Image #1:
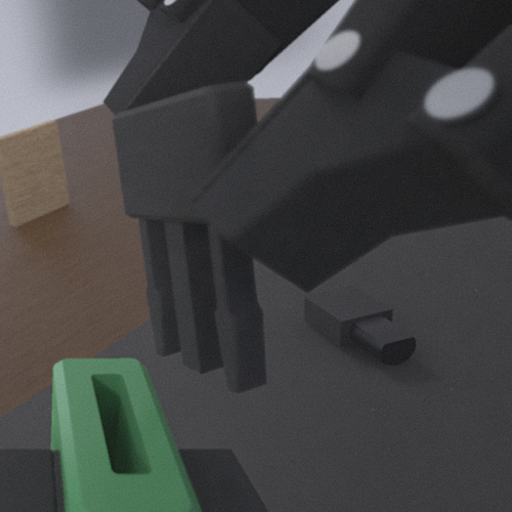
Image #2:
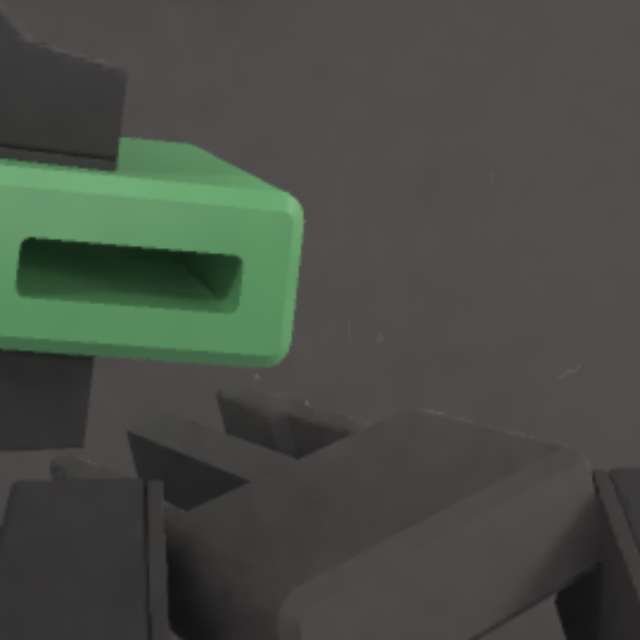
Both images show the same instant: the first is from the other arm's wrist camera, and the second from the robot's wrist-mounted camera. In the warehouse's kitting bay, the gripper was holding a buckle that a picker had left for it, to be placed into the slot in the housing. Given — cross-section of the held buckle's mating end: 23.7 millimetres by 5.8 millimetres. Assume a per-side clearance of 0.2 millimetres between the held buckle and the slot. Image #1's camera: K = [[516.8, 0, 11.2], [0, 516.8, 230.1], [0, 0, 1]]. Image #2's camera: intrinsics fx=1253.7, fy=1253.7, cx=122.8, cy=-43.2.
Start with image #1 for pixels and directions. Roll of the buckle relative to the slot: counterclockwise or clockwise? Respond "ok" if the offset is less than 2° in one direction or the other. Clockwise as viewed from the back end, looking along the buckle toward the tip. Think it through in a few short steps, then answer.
Across its tip, its midline runs from (191, 371) to (219, 362)
Matched to the slot, that would run from (188, 369) to (223, 364)
So it's rolled about 20° counterclockwise
Answer: Counterclockwise
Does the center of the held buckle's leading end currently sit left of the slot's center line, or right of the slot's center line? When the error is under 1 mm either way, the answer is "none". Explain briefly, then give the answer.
Tip at (205, 366), slot at (117, 417)
Gap along the axis ≈ 9.0 mm
Pushed straight in, it lands at (199, 408)
Its miss has a component of 79.7 px right
Scale that way ≈ 6.01 px/mm
Offset = 79.7 / 6.01 = 13.3 mm
Answer: Right
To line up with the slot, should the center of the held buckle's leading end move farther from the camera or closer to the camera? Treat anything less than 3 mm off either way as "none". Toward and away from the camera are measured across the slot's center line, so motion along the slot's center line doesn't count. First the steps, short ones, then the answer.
Image #1: tip at (205, 366), slot at (117, 417)
Image #2: tip at (151, 449), slot at (131, 276)
Let g be the gap along the axis, d the offset away from image #1's camera, and s the offset to the right in image #1
s ≈ 13.3 mm
In image #1 it looks 10.6 mm out along the axis: 0.75 g + 0.65 d - 0.06 s = 10.6
In image #2 it looks 14.0 mm out along the axis: 0.28 g + 0.87 d + 0.41 s = 14.0
Solving: g = 9.3 mm, d = 6.8 mm
Answer: Closer
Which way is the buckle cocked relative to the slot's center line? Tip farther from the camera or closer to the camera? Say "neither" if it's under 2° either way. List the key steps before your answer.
If it were straight, the buckle would be seen about 56° from end-on
It's seen about 67° from end-on
Its back end leans 67 - 56 = 11° farther from the camera, so its tip points closer to the camera
Answer: Closer
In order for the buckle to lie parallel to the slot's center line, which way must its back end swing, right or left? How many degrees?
14° right
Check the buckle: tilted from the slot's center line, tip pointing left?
No
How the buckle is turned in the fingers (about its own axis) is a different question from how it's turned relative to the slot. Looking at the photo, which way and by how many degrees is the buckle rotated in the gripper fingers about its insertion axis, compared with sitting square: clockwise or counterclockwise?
counterclockwise, 14°
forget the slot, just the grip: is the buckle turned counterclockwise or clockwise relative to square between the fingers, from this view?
counterclockwise
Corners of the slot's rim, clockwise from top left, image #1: (90, 374), (122, 373), (153, 474), (112, 474)
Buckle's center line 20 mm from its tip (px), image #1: (191, 252)
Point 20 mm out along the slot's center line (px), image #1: (126, 318)
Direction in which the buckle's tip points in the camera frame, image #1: [0.16, 0.98, 0.11]
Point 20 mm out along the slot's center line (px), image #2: (170, 324)
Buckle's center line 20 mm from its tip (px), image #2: (260, 495)
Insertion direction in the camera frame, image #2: [-0.17, 0.03, 0.98]
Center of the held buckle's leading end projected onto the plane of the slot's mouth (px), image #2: (135, 419)
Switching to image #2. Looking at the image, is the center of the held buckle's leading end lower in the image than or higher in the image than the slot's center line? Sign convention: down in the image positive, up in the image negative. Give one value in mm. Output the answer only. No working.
15.0
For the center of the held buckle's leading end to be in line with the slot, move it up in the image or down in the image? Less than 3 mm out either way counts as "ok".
Up
